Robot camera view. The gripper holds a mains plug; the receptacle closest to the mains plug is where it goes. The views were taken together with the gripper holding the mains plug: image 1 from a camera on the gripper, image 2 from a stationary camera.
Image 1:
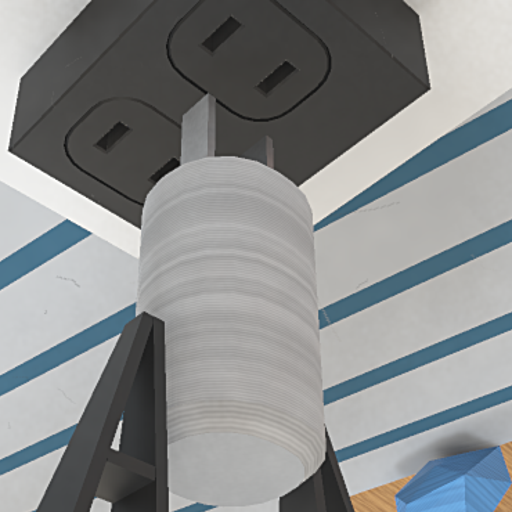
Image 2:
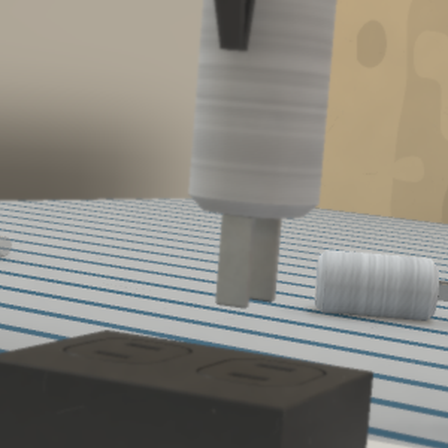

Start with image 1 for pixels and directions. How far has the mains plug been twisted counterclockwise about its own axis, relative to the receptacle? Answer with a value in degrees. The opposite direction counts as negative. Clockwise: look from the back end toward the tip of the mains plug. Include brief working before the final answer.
Across its tip, its midline runs from (195, 102) to (259, 148)
Matched to the receptacle, that would run from (195, 102) to (259, 148)
So it's rolled about 0°
=> 0
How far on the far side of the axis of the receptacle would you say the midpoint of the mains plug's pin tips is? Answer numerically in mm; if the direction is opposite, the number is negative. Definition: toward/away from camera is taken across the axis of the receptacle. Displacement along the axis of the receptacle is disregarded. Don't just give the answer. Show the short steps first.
Image 1: tip at (228, 126), receptacle at (249, 58)
Image 2: tip at (245, 303), receptacle at (262, 371)
Let g be the gap along the axis, d the offset away from image 1's camera, and s the offset to the right in image 1
s ≈ -3.6 mm
In image 1 it looks 10.5 mm out along the axis: 0.62 g + 0.79 d + 0.01 s = 10.5
In image 2 it looks 13.0 mm out along the axis: 0.98 g - 0.06 d - 0.17 s = 13.0
Solving: g = 12.8 mm, d = 3.3 mm
=> 3.3
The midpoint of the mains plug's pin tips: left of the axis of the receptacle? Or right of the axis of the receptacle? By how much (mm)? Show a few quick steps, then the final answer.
Tip at (228, 126), receptacle at (249, 58)
Gap along the axis ≈ 12.8 mm
Pushed straight in, it lands at (228, 74)
Its miss has a component of 21.2 px left
Scale that way ≈ 5.91 px/mm
Offset = 21.2 / 5.91 = 3.6 mm
=> 3.6 mm left
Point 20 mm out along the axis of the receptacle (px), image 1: (250, 141)
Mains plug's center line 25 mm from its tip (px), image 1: (227, 241)
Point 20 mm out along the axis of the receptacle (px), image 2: (270, 270)
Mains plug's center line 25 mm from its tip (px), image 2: (255, 175)
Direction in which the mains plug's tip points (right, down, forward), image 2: [-0.08, 0.99, 0.12]
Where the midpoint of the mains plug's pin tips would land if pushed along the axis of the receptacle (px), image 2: (240, 368)
